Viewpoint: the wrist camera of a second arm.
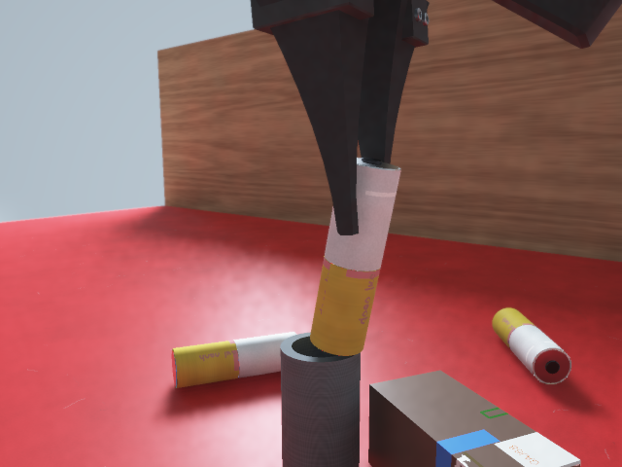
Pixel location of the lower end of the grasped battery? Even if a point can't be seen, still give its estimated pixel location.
(336, 342)
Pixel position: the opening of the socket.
(320, 345)
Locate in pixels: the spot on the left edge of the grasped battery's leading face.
(309, 338)
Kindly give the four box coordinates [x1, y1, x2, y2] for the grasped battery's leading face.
[309, 329, 363, 356]
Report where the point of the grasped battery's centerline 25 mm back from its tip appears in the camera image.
(348, 282)
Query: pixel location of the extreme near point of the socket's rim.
(320, 357)
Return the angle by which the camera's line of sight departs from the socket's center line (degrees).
68
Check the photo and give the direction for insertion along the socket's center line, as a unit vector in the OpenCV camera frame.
[0.01, 0.99, 0.16]
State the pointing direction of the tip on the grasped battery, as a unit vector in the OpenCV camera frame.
[-0.16, 0.95, 0.26]
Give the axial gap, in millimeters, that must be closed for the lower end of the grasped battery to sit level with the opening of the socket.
2.6 mm
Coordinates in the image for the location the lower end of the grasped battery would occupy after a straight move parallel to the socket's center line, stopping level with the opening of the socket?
(336, 349)
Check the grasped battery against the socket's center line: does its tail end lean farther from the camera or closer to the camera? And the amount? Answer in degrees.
6 deg closer
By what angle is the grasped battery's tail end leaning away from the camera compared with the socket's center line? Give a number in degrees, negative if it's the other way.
-6
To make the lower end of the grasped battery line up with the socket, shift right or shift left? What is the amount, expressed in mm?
6.2 mm left
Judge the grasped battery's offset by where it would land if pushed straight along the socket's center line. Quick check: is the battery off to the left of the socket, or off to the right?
It's off to the right.
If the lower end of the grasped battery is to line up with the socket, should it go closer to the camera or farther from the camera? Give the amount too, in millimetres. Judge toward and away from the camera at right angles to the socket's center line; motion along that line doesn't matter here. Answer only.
3.1 mm farther
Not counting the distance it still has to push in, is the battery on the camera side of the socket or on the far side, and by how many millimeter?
On the camera side, 3.1 mm.
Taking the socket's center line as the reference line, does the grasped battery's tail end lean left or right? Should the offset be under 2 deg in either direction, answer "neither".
right
